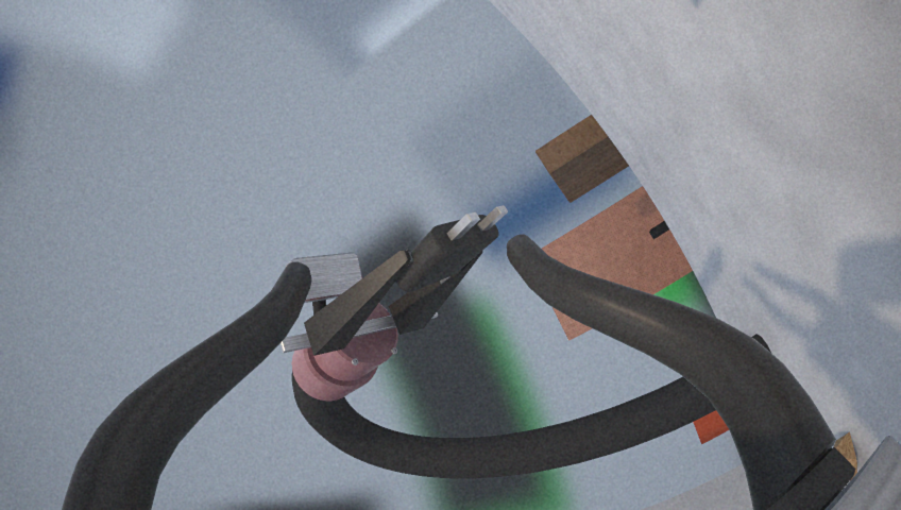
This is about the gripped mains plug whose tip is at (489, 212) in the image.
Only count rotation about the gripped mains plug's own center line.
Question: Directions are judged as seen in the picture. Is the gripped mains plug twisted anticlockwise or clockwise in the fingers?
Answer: Anticlockwise
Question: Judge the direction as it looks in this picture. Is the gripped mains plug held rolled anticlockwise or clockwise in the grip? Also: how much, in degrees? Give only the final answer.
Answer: Anticlockwise, 9°
